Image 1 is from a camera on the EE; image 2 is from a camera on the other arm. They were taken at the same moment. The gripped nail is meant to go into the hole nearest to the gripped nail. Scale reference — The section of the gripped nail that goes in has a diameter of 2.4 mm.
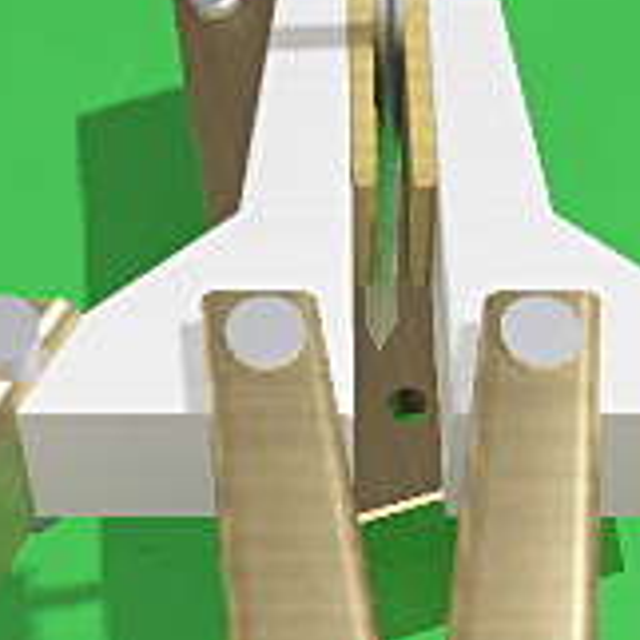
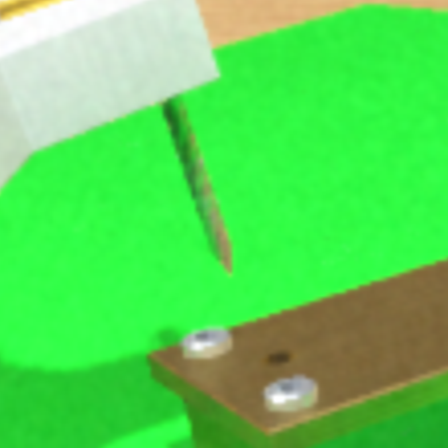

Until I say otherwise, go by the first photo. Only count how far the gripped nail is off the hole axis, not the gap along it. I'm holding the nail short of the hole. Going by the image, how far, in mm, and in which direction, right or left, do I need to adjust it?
0.9 mm, right

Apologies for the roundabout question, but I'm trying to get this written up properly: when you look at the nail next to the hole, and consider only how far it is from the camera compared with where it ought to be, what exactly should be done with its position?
Move it farther from the camera

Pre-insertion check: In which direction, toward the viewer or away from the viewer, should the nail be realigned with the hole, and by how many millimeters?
Away from the viewer, 3.3 mm

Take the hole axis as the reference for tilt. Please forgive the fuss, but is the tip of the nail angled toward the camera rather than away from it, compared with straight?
No

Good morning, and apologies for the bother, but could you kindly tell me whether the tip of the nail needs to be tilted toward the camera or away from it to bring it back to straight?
Toward

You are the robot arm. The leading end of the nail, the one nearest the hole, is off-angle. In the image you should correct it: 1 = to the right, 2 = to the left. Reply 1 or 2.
1

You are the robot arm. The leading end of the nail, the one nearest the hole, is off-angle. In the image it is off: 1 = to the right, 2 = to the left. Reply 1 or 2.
2
